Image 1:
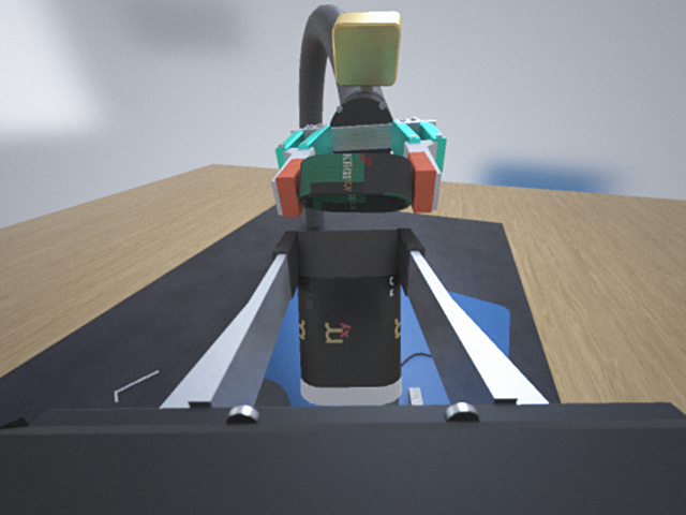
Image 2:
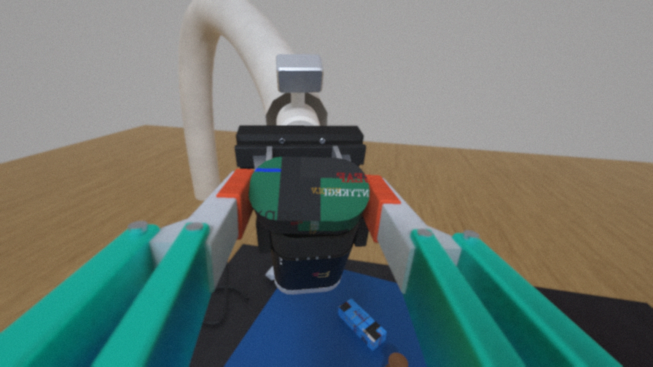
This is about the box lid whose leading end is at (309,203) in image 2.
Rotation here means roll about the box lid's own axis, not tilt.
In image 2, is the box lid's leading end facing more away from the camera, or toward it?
away
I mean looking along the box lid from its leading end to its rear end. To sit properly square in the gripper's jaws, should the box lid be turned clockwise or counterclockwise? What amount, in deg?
0°
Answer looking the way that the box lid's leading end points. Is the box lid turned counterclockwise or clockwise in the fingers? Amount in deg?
0°
